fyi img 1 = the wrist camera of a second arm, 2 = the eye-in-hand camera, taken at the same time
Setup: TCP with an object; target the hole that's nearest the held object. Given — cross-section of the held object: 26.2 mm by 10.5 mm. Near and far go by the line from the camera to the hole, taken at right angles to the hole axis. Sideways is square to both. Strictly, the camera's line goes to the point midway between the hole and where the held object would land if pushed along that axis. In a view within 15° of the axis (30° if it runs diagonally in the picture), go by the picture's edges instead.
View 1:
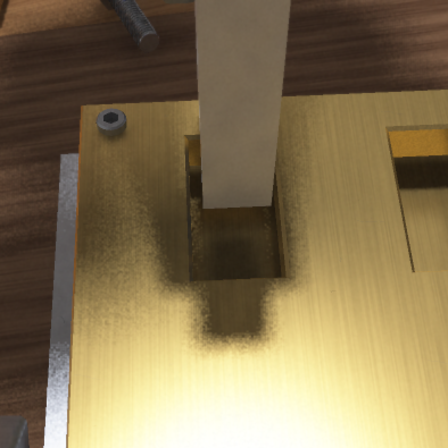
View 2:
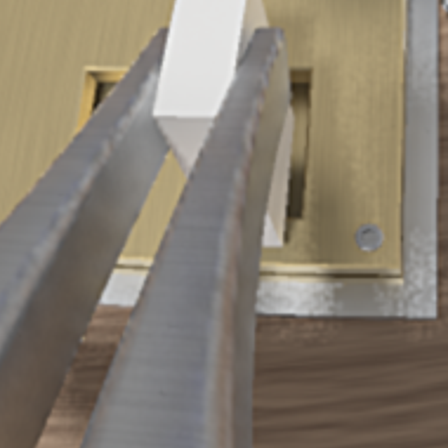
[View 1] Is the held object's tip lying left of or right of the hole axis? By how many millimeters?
0 mm
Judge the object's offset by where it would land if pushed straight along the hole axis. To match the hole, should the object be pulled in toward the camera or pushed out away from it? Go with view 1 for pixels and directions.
Pulled in
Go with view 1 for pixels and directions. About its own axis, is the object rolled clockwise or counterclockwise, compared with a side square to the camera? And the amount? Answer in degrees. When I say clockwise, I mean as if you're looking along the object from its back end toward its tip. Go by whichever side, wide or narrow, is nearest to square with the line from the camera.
3.8° counterclockwise
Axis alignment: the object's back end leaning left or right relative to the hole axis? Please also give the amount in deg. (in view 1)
0.3° right
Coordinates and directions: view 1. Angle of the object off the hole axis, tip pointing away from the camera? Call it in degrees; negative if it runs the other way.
9.3
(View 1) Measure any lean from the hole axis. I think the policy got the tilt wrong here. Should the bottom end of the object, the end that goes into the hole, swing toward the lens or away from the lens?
toward
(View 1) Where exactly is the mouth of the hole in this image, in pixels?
[234, 202]
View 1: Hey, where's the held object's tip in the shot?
[233, 136]
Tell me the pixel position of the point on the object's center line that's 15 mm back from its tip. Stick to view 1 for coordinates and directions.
[234, 69]
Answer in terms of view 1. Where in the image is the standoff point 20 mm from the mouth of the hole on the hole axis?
[236, 101]
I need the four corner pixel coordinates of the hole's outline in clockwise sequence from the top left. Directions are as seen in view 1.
[187, 137], [272, 133], [286, 274], [193, 278]
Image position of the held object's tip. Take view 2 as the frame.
[260, 179]
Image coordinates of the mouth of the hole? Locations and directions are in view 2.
[269, 141]
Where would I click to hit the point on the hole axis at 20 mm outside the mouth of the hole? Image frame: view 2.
[248, 103]
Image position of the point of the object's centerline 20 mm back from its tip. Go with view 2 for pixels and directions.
[238, 126]
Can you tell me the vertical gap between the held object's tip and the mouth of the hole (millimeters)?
5
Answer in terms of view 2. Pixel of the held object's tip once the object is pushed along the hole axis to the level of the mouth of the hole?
[265, 187]
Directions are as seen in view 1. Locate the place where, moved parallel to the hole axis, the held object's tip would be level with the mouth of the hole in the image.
[232, 160]
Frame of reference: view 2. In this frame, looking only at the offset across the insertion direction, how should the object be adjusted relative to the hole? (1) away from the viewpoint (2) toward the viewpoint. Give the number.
1
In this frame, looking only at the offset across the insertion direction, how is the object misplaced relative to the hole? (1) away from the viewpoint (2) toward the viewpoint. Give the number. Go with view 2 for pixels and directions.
2
